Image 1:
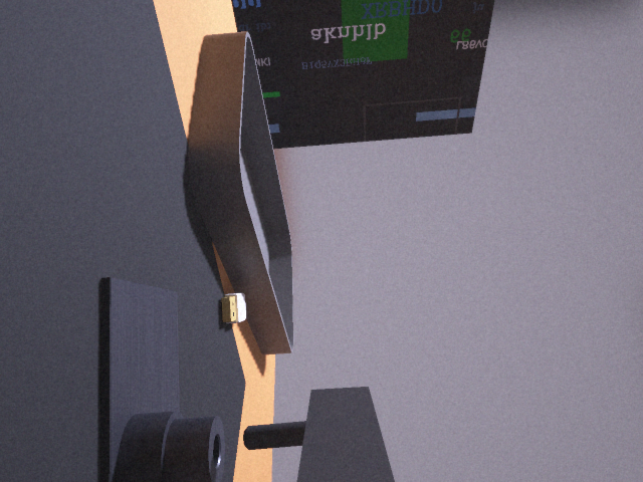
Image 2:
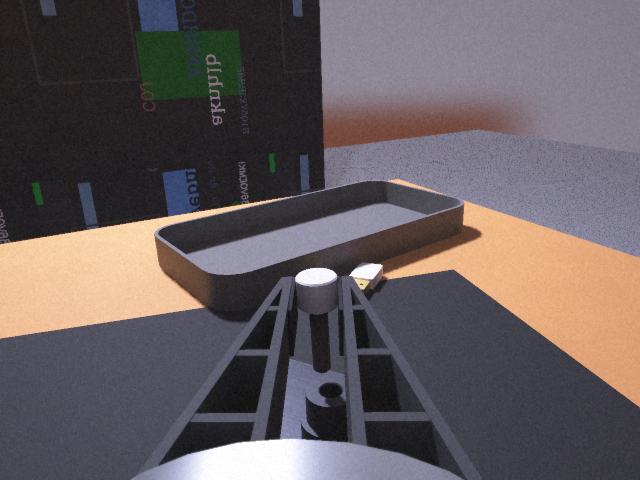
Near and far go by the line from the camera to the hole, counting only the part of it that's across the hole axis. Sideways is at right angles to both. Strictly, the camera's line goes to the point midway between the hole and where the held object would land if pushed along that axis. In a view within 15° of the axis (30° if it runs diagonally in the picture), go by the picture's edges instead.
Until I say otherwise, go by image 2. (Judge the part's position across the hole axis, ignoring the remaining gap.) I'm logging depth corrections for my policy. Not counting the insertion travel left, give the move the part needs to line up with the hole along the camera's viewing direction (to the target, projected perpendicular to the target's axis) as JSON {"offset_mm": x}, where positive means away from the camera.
{"offset_mm": -1}
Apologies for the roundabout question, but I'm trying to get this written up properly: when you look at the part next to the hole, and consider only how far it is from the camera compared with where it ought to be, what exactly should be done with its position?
Move it closer to the camera
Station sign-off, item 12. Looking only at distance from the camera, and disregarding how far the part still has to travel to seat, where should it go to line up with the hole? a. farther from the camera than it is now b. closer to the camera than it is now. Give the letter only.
b
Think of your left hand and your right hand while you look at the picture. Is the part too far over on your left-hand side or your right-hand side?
It's too far over on the left-hand side.
